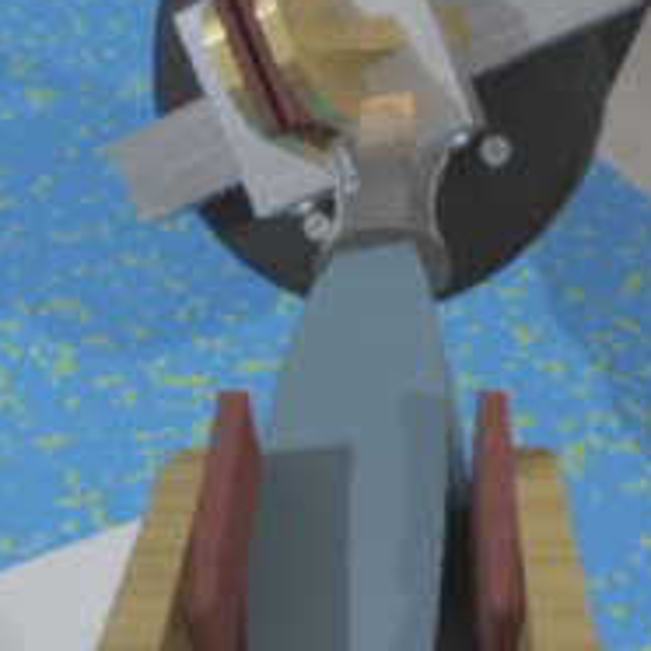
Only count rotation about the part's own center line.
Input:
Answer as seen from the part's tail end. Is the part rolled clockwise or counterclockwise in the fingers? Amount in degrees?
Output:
12 deg counterclockwise
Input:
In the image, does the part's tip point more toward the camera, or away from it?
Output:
Away
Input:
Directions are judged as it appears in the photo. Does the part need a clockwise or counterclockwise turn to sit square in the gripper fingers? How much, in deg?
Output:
12 deg clockwise
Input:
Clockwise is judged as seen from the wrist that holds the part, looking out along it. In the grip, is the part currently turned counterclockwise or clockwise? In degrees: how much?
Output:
12 deg counterclockwise
